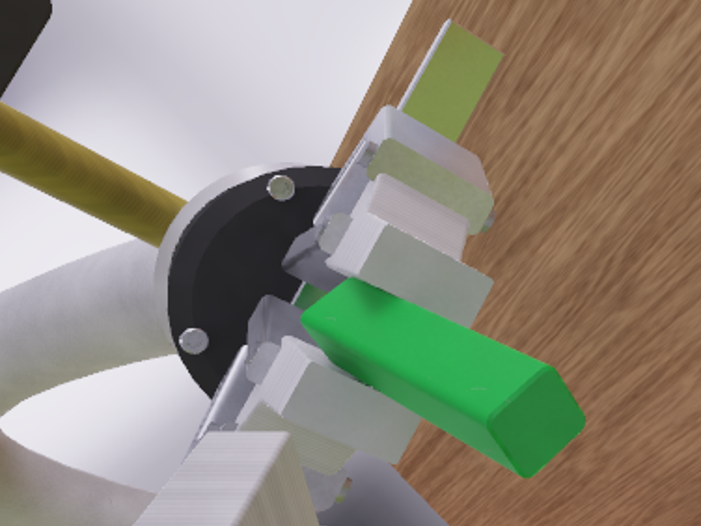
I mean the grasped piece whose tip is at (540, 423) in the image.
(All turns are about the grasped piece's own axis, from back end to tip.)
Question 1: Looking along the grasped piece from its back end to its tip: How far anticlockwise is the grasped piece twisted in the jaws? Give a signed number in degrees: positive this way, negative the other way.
25
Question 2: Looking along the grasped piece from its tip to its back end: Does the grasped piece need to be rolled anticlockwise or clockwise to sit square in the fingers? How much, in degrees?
anticlockwise, 25 degrees
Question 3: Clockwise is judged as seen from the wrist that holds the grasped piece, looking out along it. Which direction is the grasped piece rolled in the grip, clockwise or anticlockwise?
anticlockwise
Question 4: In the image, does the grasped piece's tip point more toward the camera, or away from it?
toward
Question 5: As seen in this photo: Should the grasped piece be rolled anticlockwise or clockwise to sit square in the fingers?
anticlockwise
